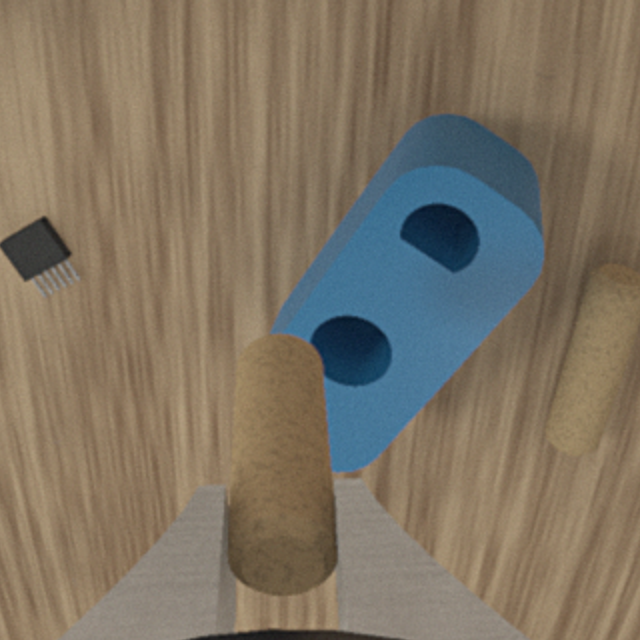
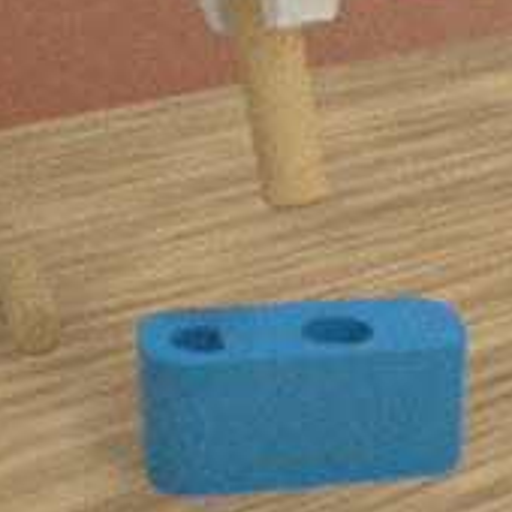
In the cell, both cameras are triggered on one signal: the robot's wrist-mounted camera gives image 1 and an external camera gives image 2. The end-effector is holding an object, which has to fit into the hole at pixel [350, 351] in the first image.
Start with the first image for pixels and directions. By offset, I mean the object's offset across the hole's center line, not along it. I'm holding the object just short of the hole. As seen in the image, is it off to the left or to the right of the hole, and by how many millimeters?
To the left, 12.3 mm

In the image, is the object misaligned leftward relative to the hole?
Yes

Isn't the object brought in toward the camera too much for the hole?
Yes

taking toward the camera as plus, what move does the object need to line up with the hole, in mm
-17.9 mm

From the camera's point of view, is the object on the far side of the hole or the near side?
The near side

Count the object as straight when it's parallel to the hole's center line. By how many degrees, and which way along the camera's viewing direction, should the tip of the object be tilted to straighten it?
5° toward the camera

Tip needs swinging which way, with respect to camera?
Toward the camera.

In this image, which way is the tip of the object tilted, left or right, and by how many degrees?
Left, 12 degrees

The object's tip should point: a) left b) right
b

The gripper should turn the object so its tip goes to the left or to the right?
So the tip goes to the right.
